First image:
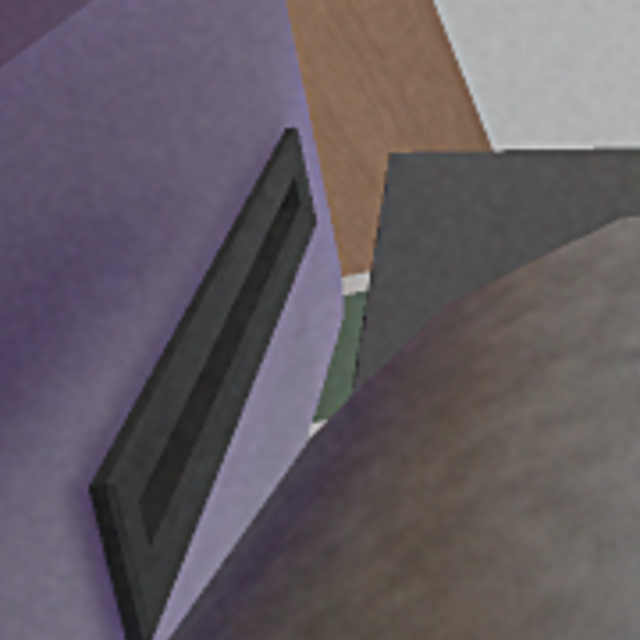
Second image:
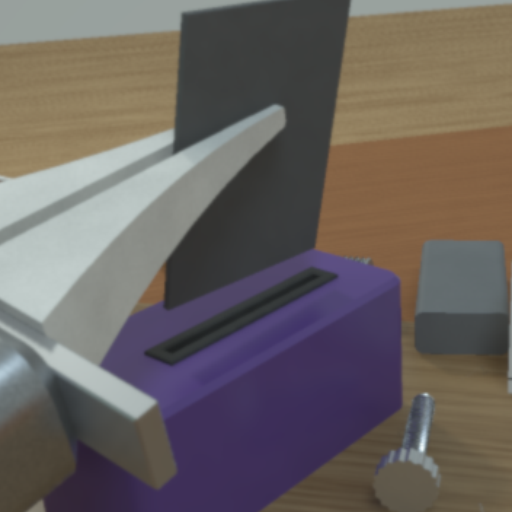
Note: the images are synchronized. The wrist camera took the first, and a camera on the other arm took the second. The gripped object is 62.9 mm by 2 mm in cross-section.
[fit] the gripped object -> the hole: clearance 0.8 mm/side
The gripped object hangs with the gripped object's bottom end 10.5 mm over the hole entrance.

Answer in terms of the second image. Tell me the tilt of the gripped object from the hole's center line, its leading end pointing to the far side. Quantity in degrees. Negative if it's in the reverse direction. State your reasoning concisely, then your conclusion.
If it were straight, the gripped object would be seen about 66° from end-on
It's seen about 60° from end-on
Its rear end leans 66 - 60 = 6° to the near side, so its leading end points to the far side
Answer: +6
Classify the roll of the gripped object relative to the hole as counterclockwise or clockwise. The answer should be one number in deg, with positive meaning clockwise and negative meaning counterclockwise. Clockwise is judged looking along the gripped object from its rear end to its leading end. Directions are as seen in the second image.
0
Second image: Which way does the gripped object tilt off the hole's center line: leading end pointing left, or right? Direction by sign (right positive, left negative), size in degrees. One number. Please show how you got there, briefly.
Leading end at (244, 276)
50 mm back along its center line: (261, 119)
If it were straight, that would be at (230, 112)
The difference has a component of 30.5 px right
At about 3.61 px/mm, that's 30.5 / 3.61 = 8.4 mm
Its rear end leans asin(8.4 / 50) = 10° that way, so its leading end points left
Answer: -10
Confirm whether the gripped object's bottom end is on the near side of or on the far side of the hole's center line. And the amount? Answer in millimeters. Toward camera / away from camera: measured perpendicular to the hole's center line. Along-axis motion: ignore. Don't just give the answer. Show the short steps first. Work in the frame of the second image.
The second image: leading end at (244, 276), hole at (247, 309)
The first image: leading end at (371, 275), hole at (245, 315)
Let g be the gap along the axis, d the offset away from the second image's camera, and s the offset to the right in the second image
s ≈ -0.1 mm
In the second image it looks 10.0 mm out along the axis: 0.9 g + 0.43 d = 10.0
In the first image it looks -1.2 mm across the axis (down is positive): -0.93 d + 0.37 s = -1.2
Solving: g = 10.5 mm, d = 1.3 mm
Answer: 1.3 mm to the far side
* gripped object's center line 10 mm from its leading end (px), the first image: (488, 270)
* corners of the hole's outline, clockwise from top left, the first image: (299, 171), (306, 203), (155, 556), (142, 504)
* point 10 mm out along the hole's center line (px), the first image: (365, 290)
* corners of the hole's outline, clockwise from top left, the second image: (163, 348), (312, 272), (321, 274), (172, 352)
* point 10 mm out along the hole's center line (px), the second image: (245, 279)
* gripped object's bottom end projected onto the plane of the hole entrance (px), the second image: (247, 307)
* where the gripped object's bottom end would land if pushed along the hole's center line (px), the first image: (245, 302)
